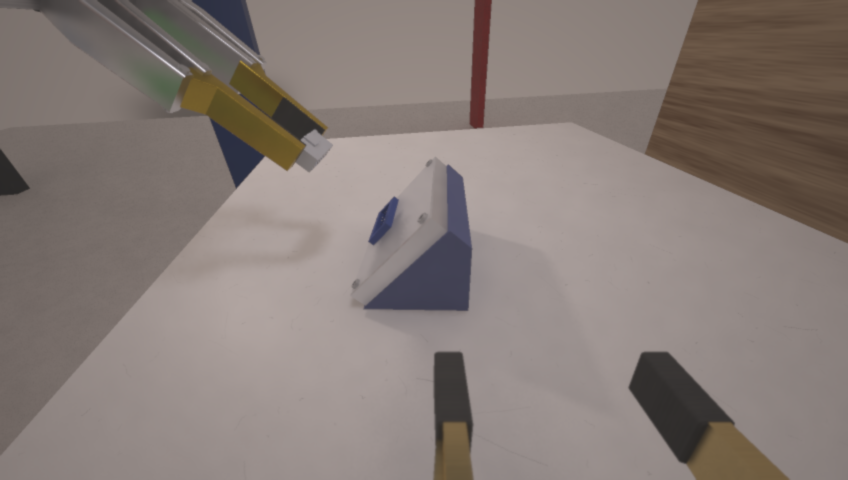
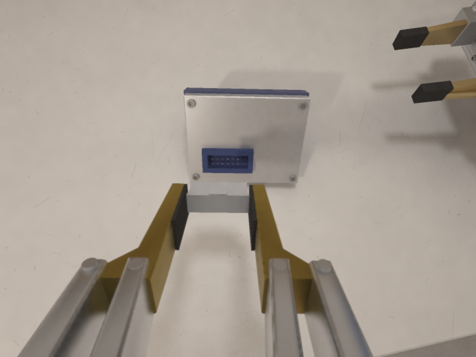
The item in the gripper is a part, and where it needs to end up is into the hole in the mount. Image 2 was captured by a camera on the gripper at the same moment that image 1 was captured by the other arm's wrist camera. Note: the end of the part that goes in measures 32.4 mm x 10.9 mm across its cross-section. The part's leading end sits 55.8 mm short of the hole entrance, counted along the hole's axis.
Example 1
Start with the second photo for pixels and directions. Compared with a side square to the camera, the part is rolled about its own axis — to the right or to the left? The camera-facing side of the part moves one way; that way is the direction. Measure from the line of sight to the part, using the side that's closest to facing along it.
Left
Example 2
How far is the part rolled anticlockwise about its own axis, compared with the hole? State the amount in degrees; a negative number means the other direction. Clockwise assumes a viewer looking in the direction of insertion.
0
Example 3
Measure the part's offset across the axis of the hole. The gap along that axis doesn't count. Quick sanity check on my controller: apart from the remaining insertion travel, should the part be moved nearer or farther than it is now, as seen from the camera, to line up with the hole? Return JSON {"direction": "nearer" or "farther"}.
{"direction": "farther"}
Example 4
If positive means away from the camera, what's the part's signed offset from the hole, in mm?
-6.4 mm
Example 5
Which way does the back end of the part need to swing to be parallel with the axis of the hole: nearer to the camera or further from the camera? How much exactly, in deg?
0°
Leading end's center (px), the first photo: (322, 158)
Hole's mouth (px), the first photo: (381, 217)
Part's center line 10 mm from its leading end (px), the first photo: (309, 148)
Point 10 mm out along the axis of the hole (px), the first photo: (370, 209)
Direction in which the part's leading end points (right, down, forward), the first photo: [0.75, 0.57, 0.32]
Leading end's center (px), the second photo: (219, 189)
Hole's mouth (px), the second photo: (227, 162)
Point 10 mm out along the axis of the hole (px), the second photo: (227, 167)
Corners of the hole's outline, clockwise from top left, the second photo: (207, 155), (248, 155), (247, 168), (207, 168)
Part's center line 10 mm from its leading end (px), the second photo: (218, 198)
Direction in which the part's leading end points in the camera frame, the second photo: [-0.01, -0.47, 0.88]
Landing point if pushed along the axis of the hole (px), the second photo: (223, 154)
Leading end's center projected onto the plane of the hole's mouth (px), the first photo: (388, 209)
